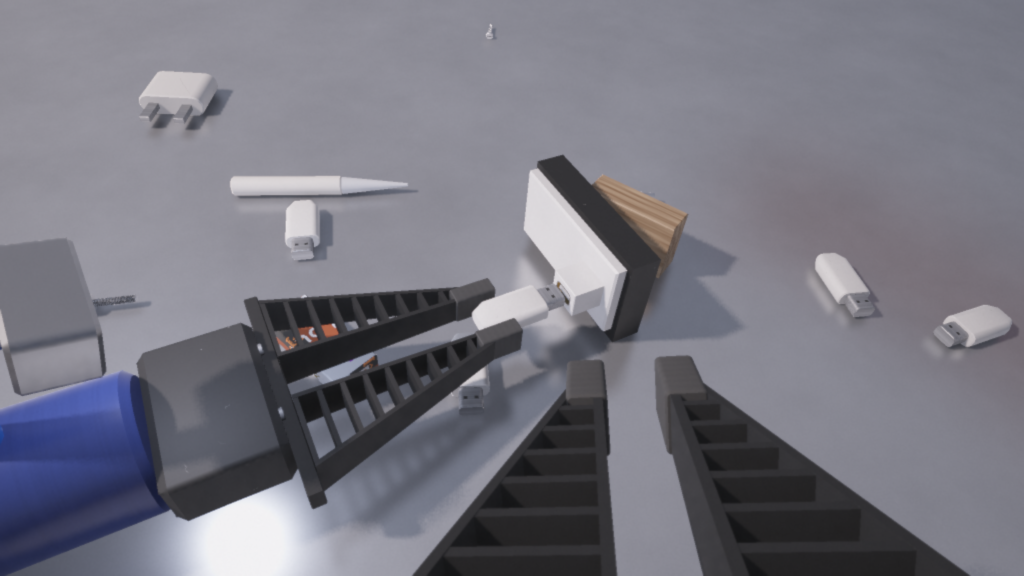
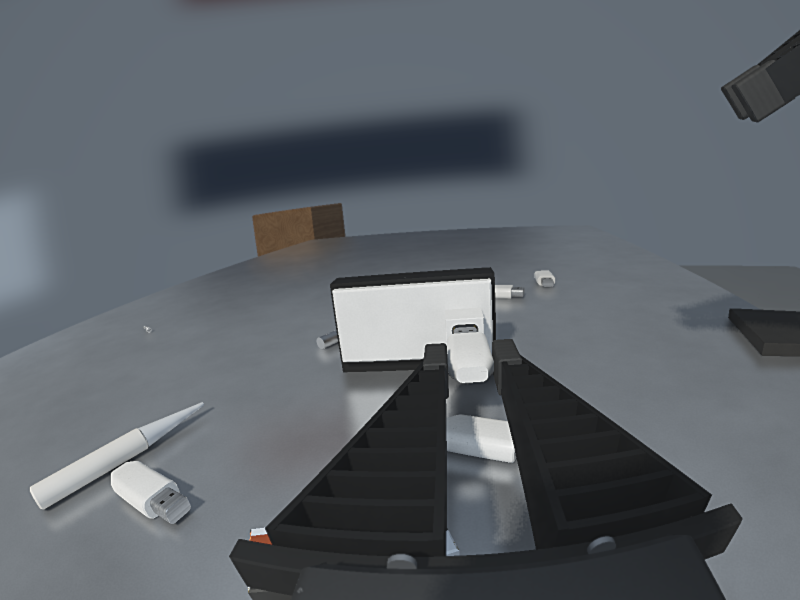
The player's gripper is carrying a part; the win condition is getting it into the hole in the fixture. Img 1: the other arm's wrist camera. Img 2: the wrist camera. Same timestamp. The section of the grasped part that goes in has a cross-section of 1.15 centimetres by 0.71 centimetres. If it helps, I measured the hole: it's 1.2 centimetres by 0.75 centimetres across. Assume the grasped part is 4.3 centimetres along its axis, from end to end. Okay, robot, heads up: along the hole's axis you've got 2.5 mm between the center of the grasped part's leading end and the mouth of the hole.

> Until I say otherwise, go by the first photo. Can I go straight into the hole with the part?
Yes. It's lined up and straight, so guide it straight in.
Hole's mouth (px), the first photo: (563, 293)
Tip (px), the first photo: (558, 294)
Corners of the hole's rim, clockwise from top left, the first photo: (557, 279), (570, 296), (568, 306), (556, 290)
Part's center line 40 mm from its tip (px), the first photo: (484, 321)
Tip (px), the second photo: (465, 334)
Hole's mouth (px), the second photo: (465, 332)
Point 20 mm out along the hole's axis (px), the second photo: (467, 348)
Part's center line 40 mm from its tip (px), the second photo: (471, 370)
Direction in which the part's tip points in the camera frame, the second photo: [0.10, -0.27, 0.96]
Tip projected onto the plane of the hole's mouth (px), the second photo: (465, 332)
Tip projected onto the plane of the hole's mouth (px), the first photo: (563, 292)
